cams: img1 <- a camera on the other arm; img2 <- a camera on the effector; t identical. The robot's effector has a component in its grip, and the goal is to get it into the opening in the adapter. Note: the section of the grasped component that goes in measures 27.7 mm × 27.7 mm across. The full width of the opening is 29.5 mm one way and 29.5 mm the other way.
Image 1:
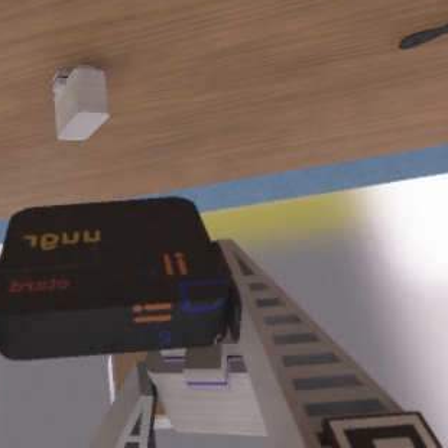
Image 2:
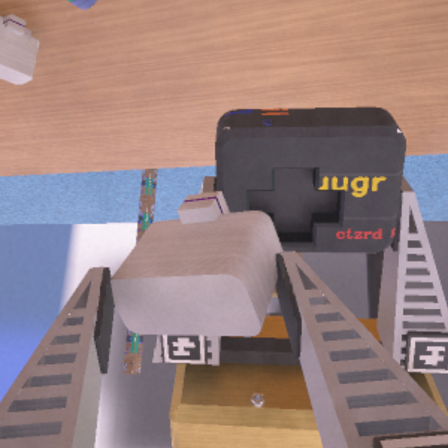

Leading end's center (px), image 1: (205,329)
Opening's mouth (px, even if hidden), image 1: (123,302)
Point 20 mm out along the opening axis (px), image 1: (127,358)
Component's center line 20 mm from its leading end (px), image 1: (223,377)
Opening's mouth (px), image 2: (294,208)
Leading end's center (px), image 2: (220,229)
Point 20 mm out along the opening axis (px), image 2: (301,250)
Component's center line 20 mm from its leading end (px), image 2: (197,273)
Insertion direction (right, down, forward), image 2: [0.09, -0.42, 0.90]
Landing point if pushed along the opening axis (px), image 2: (222,202)
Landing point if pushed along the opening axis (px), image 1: (205,290)

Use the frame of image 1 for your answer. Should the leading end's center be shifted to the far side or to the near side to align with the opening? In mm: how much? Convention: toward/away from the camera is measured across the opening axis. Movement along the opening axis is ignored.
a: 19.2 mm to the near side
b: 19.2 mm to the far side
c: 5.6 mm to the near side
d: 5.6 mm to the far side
c

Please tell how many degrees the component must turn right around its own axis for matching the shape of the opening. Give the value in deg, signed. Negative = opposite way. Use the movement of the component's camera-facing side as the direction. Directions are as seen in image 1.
+19

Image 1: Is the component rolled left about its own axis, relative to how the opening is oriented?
Yes

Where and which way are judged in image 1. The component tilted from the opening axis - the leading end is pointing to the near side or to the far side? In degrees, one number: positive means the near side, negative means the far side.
+3

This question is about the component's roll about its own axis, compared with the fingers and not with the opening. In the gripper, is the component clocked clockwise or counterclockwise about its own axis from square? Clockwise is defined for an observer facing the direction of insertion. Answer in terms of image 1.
Counterclockwise

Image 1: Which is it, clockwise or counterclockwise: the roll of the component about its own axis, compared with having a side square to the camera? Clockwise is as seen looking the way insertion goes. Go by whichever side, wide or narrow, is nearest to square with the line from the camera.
Counterclockwise

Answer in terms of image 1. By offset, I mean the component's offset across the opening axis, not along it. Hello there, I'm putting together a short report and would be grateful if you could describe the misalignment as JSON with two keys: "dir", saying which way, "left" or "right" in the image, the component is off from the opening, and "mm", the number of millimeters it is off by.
{"dir": "right", "mm": 23.1}

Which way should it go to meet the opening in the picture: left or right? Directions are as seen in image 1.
Left

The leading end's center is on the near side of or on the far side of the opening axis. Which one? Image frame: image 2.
Near side

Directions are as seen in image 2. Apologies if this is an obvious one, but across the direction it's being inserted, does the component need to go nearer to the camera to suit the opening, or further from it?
further
